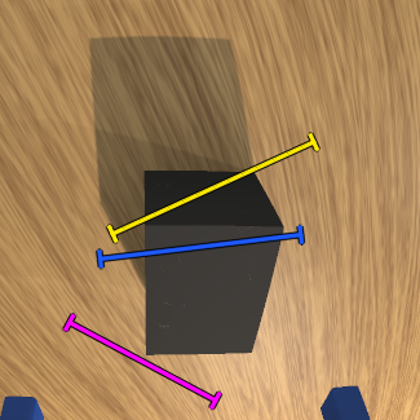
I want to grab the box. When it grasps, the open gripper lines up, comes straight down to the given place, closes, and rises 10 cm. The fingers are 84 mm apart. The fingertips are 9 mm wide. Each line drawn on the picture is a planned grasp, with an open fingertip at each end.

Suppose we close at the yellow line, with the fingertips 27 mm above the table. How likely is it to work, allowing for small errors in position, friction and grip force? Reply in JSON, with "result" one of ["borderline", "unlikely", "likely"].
{"result": "unlikely"}
